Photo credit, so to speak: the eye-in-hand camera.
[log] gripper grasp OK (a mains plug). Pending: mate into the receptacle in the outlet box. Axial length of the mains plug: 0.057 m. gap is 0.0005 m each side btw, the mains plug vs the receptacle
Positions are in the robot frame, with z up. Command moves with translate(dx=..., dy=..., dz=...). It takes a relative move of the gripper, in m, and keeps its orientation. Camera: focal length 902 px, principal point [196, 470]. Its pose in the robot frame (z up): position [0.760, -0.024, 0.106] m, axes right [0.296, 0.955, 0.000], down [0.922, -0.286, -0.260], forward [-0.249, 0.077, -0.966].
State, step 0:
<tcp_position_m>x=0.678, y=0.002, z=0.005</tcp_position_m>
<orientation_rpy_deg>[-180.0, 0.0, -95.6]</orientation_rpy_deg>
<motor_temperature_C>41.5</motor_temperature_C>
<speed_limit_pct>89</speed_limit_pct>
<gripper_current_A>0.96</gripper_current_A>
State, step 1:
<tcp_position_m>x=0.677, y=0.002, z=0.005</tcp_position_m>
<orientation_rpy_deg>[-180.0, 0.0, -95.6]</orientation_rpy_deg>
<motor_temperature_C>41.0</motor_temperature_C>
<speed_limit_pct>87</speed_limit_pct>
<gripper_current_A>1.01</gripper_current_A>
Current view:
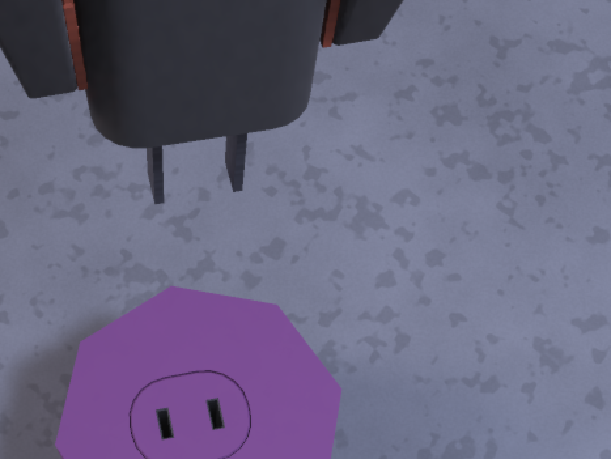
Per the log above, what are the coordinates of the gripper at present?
x=0.677, y=0.002, z=0.005
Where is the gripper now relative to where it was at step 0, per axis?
x=-0.001, y=0.000, z=0.000
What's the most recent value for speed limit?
87%
